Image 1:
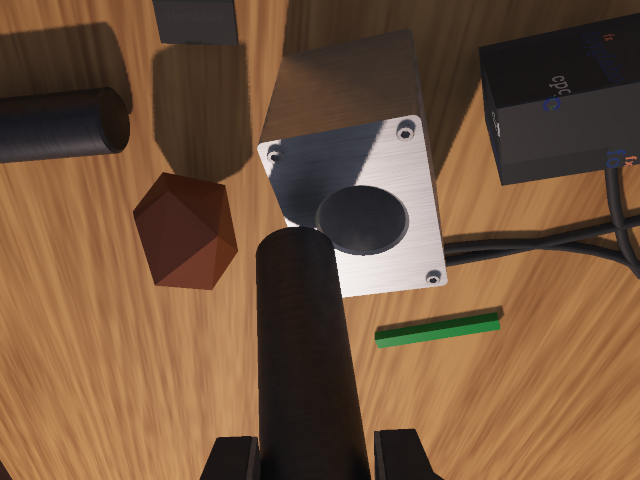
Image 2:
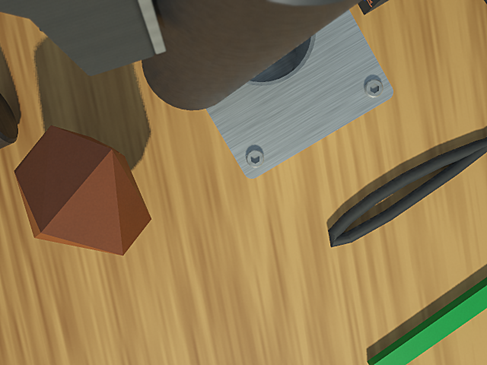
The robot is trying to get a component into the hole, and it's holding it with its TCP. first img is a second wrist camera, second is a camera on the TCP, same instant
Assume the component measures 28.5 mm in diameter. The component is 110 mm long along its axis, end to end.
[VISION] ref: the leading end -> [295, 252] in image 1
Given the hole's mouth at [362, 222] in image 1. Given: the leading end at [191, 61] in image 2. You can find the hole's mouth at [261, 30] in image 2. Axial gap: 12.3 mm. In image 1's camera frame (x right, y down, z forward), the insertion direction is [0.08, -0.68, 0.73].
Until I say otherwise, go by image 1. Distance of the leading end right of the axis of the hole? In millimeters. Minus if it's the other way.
-23.1

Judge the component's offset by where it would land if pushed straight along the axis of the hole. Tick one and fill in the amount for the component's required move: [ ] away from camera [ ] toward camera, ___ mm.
Toward camera, 6.8 mm

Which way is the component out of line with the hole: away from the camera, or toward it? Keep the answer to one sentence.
It is out of line away from the camera.

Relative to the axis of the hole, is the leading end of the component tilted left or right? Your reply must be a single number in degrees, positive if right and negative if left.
-9.8

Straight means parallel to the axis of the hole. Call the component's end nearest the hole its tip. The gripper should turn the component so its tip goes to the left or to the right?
So the tip goes to the right.
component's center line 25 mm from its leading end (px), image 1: [300, 306]
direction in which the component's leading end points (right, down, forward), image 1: [-0.09, -0.69, 0.72]
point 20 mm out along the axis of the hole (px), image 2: [265, 15]
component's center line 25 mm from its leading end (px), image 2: [199, 43]
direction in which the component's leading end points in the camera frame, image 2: [-0.18, -0.06, 0.98]
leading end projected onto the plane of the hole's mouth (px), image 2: [194, 67]
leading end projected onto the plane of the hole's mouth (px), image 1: [298, 230]
